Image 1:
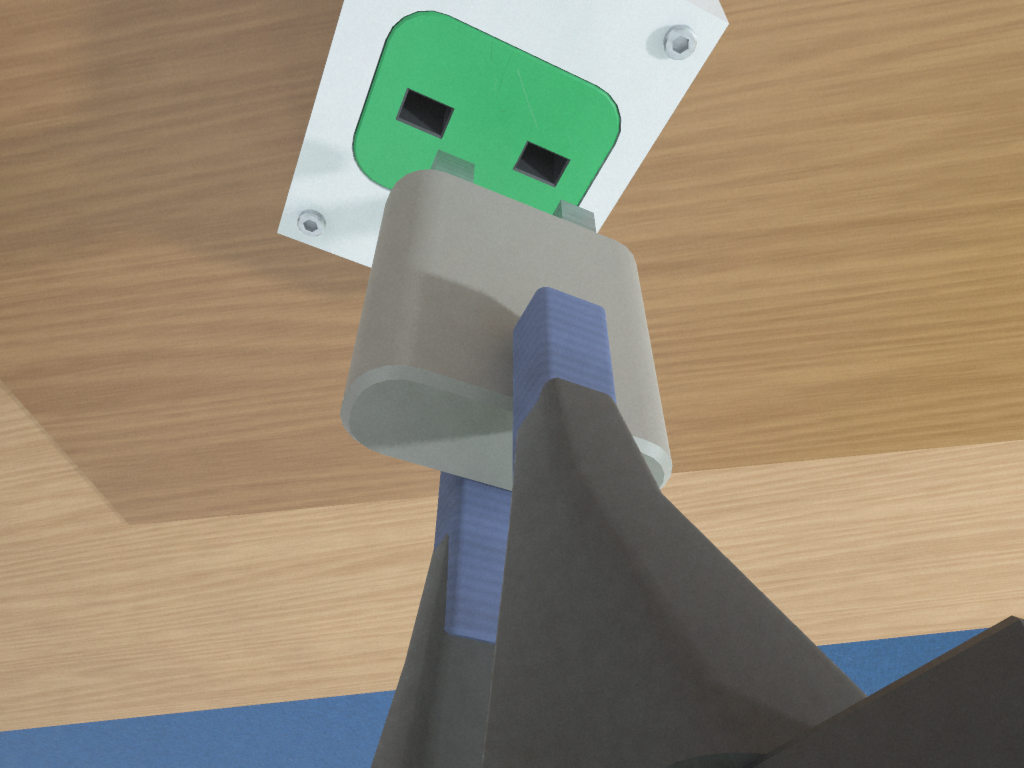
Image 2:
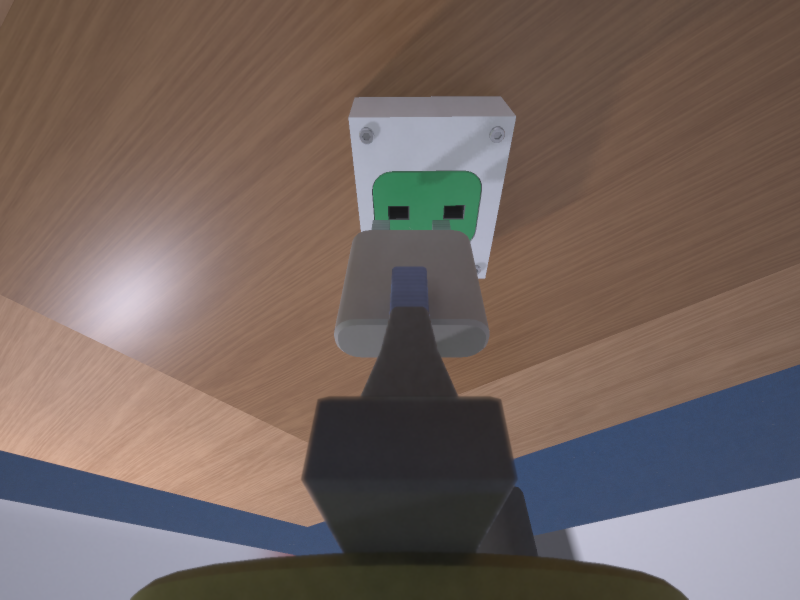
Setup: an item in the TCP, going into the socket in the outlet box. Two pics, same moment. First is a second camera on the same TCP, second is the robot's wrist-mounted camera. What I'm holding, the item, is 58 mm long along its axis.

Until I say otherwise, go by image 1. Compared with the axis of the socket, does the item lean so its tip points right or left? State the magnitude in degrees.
left, 1°
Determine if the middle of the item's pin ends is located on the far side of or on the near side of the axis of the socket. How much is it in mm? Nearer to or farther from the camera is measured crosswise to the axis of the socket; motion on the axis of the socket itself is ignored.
far side, 3 mm
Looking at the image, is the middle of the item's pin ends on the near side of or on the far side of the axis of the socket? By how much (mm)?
far side, 3 mm
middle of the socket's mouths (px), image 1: x=484, y=139
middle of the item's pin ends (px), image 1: x=513, y=190
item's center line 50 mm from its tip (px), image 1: x=512, y=405
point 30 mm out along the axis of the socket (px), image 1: x=473, y=237
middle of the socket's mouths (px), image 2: x=426, y=212
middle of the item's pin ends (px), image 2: x=411, y=223
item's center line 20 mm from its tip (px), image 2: x=411, y=255
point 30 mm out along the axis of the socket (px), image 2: x=431, y=257
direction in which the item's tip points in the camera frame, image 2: [0.00, -0.71, 0.71]
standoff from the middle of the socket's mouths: 10 mm
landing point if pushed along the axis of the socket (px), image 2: x=410, y=210
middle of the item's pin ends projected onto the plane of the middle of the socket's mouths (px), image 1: x=515, y=159
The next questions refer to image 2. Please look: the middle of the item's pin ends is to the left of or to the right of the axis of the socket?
left
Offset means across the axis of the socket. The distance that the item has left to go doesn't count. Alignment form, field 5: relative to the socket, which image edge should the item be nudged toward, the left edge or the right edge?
Right edge
